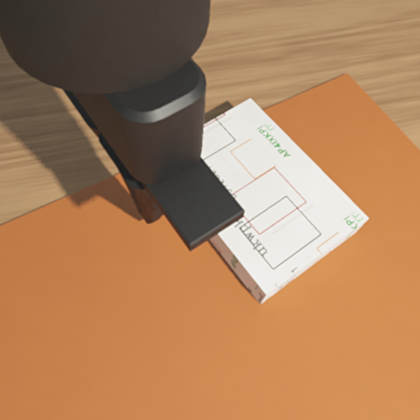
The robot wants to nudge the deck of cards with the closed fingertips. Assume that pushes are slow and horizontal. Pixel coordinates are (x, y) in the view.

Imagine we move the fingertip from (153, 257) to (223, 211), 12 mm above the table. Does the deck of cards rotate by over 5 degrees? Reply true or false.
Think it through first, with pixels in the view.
In the view, it goes mostly right.
The center of mass is at (254, 193).
The push's line passes through the center of mass.
Pushing right, through the center of mass, slides it with almost no turn.
Answer: false
